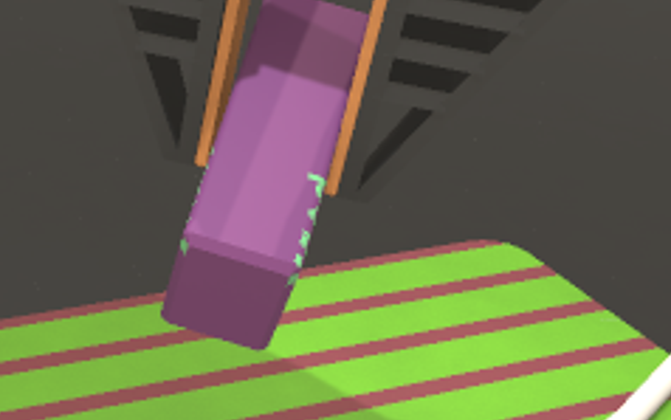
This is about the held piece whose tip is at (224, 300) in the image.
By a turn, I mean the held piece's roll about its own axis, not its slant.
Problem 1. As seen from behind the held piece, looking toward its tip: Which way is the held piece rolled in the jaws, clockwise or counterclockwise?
counterclockwise
